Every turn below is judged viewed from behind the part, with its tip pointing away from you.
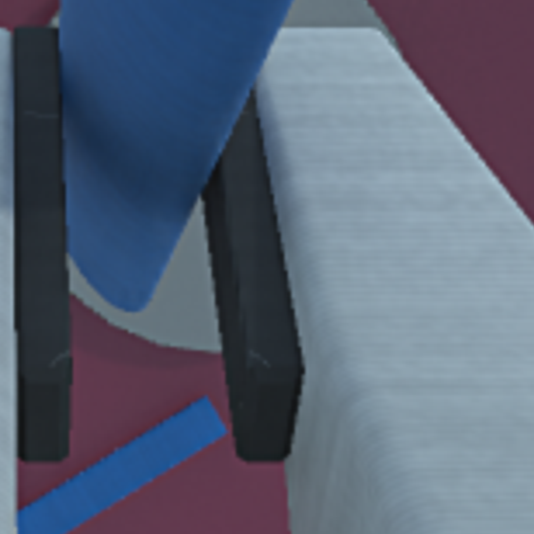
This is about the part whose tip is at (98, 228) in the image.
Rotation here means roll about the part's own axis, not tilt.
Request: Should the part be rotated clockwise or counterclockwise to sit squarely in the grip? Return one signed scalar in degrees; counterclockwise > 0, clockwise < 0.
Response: -26
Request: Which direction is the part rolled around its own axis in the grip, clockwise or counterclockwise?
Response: Counterclockwise
